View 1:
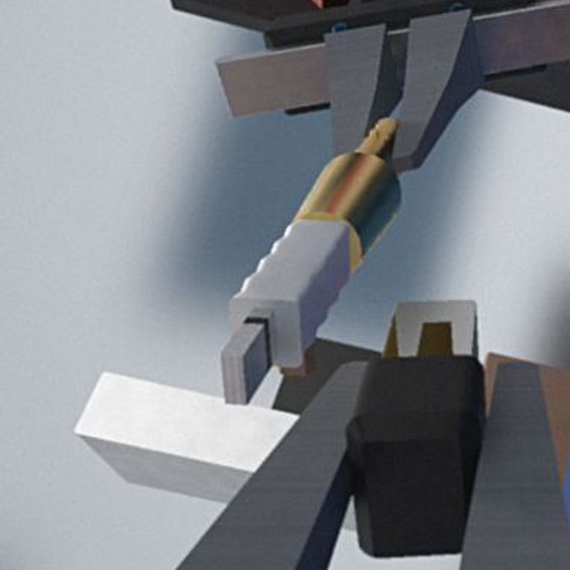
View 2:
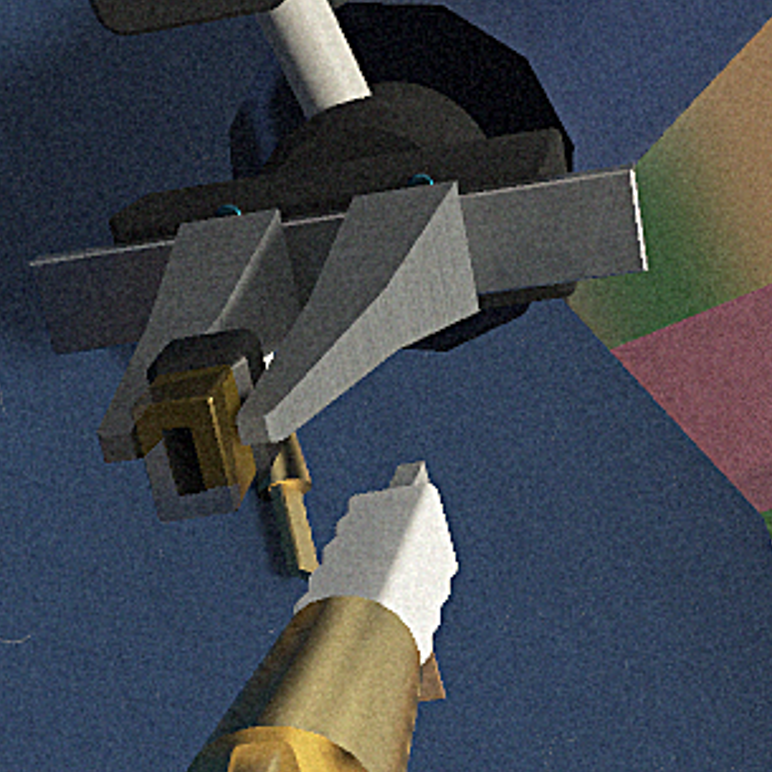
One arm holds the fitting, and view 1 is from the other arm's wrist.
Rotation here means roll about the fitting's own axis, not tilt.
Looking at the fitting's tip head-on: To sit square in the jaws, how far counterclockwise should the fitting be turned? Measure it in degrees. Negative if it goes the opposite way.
12
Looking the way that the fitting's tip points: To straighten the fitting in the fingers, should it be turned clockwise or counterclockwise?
Clockwise
